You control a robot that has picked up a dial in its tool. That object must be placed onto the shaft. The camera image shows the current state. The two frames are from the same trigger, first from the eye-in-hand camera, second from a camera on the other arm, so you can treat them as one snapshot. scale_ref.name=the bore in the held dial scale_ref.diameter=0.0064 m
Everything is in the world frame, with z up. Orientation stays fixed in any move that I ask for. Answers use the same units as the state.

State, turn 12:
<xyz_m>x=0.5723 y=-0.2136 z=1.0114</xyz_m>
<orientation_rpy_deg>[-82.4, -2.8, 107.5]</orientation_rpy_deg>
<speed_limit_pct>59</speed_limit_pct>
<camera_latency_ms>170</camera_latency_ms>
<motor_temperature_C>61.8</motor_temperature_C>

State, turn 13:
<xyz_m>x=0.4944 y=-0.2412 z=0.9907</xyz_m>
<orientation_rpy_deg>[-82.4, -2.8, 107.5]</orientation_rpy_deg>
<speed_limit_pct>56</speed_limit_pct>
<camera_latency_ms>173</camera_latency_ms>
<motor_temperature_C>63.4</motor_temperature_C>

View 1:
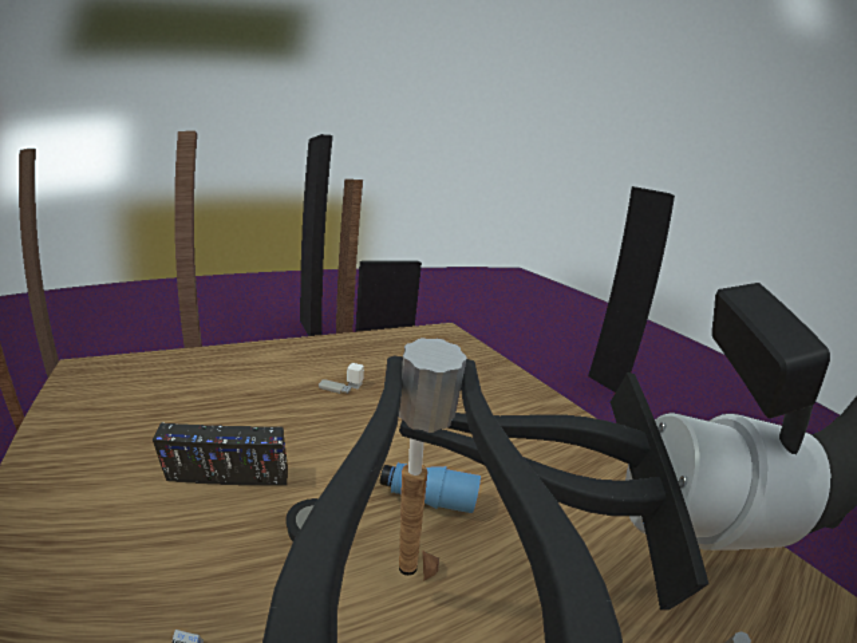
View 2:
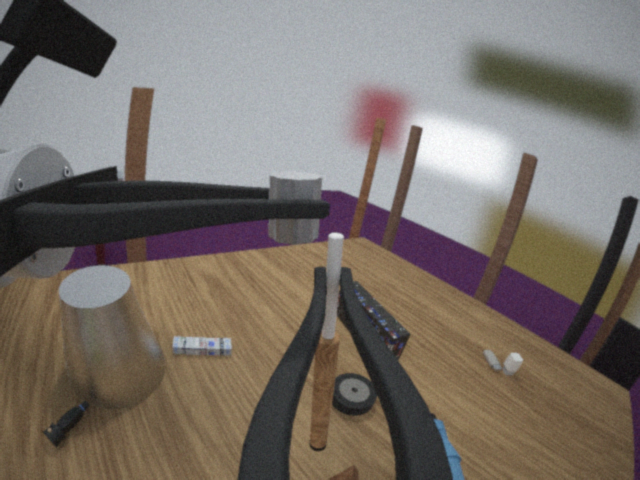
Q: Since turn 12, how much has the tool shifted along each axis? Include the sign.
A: x=-0.0779 y=-0.0276 z=-0.0207
